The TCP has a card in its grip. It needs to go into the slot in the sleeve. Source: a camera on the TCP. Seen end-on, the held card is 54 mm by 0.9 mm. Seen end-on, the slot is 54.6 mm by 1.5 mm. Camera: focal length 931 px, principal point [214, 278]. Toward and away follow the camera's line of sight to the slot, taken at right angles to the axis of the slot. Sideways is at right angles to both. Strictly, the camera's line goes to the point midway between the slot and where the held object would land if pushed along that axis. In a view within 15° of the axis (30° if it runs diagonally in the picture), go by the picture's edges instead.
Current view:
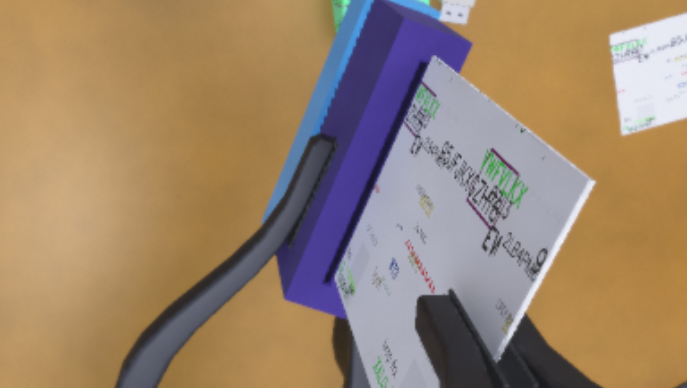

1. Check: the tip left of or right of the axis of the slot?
Right

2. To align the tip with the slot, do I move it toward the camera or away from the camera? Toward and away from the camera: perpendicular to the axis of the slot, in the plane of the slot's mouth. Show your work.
Tip at [382, 172], slot at [373, 178]
Gap along the axis ≈ 1.8 mm
Pushed straight in, it lands at [381, 169]
Its miss has a component of 3.7 px toward the camera
Scale that way ≈ 4.19 px/mm
Offset = 3.7 / 4.19 = 0.9 mm
Answer: Away

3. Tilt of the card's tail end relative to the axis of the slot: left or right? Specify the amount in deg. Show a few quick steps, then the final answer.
Tip at [382, 172]
50 mm back along its center line: [435, 258]
If it were straight, that would be at [434, 260]
The difference has a component of 1.6 px right
At about 5.94 px/mm, that's 1.6 / 5.94 = 0.3 mm
Its tail end leans asin(0.3 / 50) = 0° that way
Answer: 0°

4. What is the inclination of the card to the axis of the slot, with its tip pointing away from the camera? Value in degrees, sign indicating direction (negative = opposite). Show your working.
If it were straight, the card would be seen about 21° from end-on
It's seen about 20° from end-on
Its tail end leans 21 - 20 = 1° toward the camera, so its tip points away from the camera
Answer: 1

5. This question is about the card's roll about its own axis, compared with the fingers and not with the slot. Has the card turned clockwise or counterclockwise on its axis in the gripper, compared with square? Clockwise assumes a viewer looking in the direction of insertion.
Clockwise
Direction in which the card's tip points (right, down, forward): [-0.02, -0.40, 0.92]
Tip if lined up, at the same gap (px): [374, 181]
